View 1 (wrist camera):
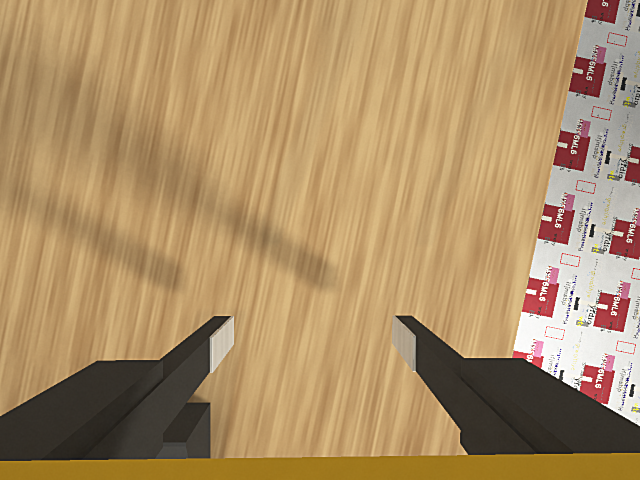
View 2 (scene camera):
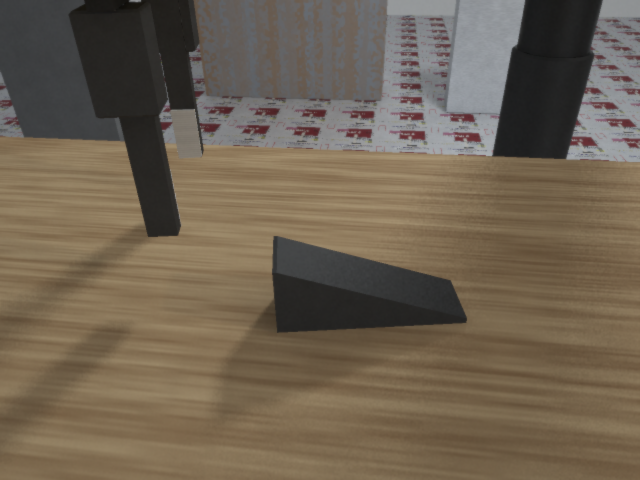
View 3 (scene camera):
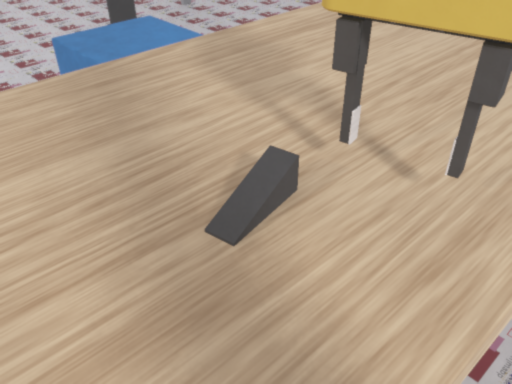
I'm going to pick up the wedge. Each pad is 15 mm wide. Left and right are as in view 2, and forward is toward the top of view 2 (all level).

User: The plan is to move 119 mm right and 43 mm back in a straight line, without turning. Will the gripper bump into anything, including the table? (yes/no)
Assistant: yes
